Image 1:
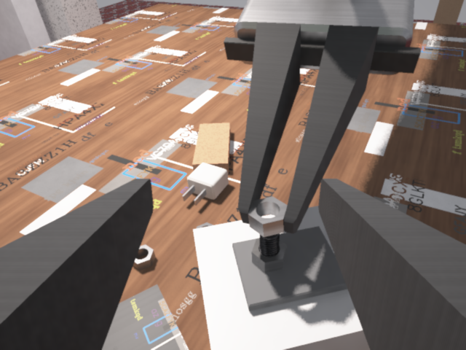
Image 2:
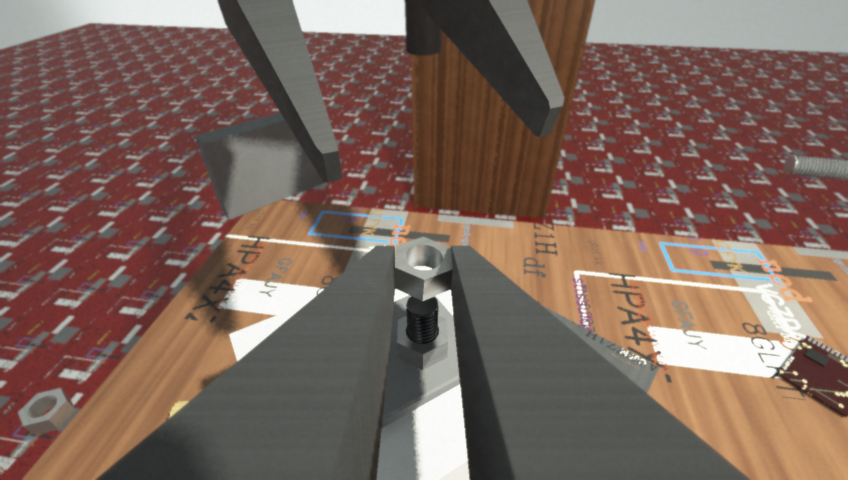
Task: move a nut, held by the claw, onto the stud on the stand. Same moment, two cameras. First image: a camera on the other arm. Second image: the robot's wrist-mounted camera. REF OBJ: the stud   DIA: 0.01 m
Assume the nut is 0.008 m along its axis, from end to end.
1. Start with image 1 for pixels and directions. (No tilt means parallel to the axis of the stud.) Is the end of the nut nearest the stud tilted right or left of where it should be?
right
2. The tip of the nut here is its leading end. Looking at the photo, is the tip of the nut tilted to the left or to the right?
To the right.
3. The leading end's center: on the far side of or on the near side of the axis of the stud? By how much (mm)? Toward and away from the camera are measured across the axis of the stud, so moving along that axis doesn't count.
Near side, 2.2 mm
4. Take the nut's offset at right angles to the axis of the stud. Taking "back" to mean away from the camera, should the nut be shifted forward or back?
back
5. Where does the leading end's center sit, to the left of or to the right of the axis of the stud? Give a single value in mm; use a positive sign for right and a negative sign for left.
-0.4
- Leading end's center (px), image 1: (268, 222)
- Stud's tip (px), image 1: (269, 231)
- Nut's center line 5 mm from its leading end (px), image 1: (268, 215)
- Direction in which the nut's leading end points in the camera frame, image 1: [0.11, 0.79, 0.61]
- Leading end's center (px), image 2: (422, 278)
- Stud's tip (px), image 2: (422, 303)
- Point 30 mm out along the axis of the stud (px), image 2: (422, 223)
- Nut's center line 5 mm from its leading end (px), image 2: (423, 266)
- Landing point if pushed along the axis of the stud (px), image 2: (422, 297)
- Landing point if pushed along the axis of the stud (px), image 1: (268, 234)
